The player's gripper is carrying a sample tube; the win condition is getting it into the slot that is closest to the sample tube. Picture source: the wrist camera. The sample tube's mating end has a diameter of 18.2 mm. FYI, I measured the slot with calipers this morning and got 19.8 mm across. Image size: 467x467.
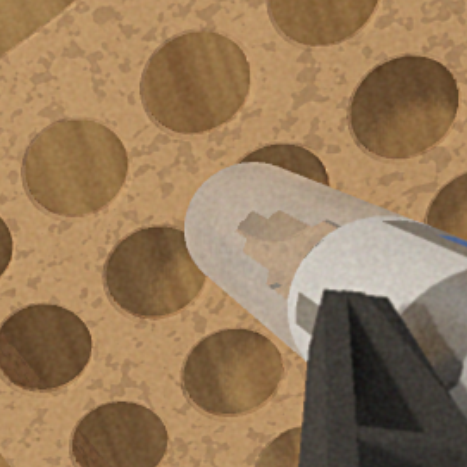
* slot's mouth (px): (198,84)
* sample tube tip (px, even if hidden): (248,225)
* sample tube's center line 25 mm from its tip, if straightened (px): (286,289)
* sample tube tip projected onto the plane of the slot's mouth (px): (172,99)
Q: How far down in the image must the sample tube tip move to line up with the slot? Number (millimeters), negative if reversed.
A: -3
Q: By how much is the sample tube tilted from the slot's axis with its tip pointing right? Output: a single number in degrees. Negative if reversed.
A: 0
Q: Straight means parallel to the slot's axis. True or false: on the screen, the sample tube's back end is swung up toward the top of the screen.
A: True
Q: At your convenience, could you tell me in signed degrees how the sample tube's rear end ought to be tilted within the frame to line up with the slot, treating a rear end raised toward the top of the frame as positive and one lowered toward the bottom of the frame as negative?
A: -11°
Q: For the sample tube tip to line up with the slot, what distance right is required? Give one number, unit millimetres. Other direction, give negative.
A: +4
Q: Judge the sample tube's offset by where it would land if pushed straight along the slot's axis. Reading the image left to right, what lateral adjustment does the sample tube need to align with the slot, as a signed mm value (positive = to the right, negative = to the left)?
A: +4 mm
